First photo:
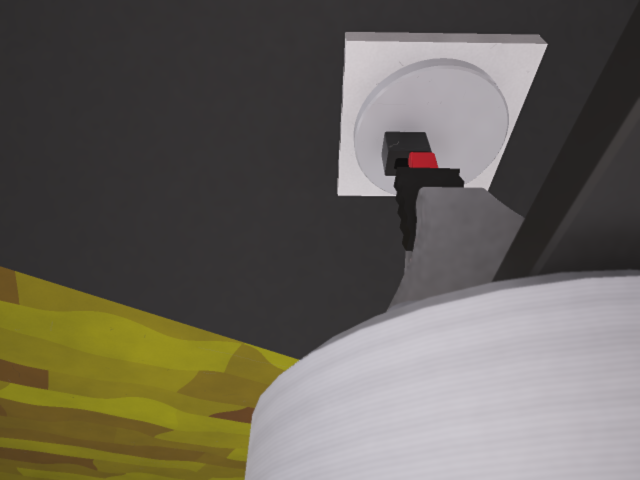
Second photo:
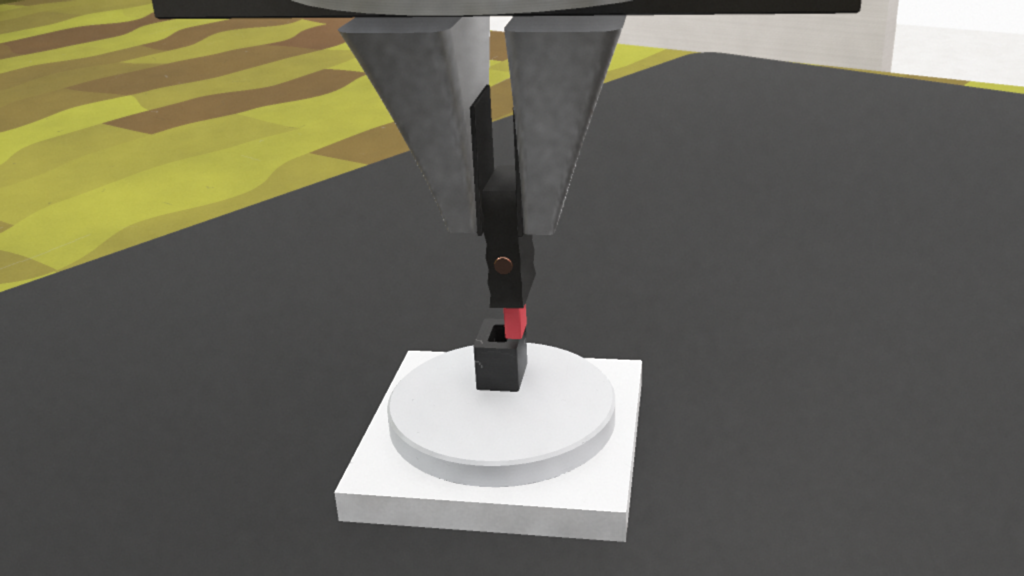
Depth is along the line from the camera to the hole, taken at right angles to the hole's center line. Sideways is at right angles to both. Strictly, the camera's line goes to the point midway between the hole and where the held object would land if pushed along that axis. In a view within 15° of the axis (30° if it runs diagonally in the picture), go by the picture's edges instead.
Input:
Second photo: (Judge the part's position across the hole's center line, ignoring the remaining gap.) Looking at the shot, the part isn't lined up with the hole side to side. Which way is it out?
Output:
Right
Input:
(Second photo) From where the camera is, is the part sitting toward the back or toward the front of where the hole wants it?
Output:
front
